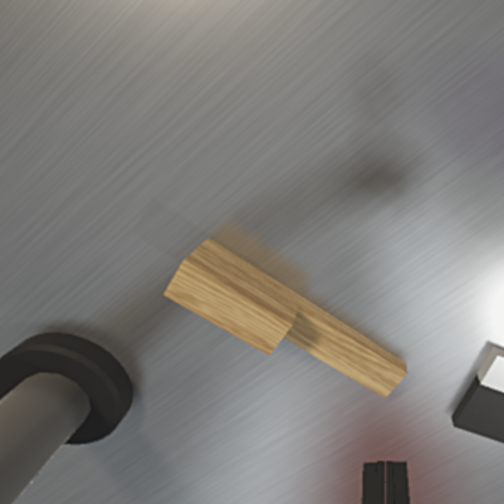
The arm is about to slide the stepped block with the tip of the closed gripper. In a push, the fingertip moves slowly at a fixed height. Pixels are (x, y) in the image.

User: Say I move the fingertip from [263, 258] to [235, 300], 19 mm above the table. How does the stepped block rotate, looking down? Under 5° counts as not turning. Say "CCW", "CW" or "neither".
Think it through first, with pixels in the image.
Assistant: In the image, it goes mostly down.
The center of mass is at [273, 313].
The push's line passes left of the center of mass.
Pushing down, left of the center of mass, turns it counterclockwise.
Answer: CCW
